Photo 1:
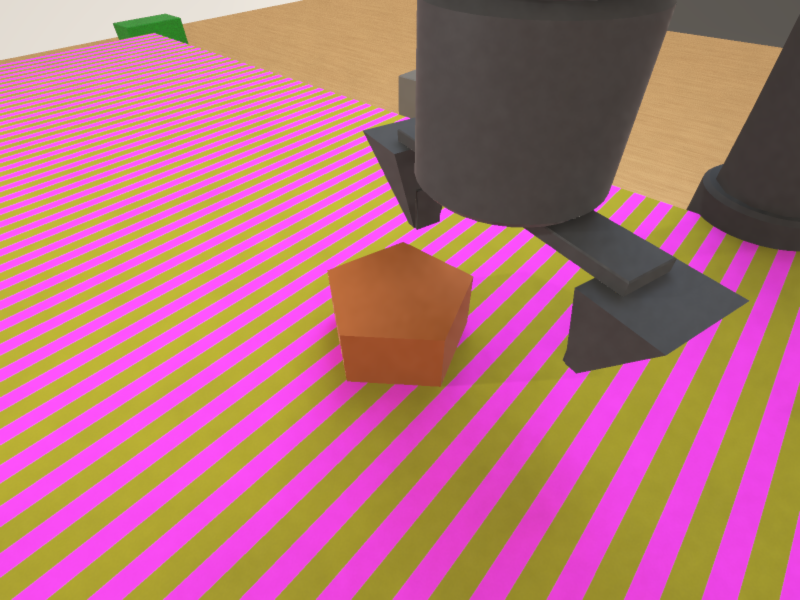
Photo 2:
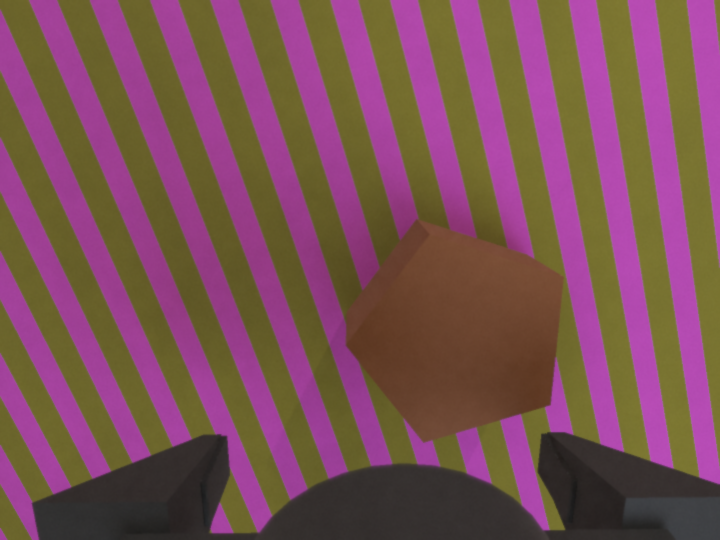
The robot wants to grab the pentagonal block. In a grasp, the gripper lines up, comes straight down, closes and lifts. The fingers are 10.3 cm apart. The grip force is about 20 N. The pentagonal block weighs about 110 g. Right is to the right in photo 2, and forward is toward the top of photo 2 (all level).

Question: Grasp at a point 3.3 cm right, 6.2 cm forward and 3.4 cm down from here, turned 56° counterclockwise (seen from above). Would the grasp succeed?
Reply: No.
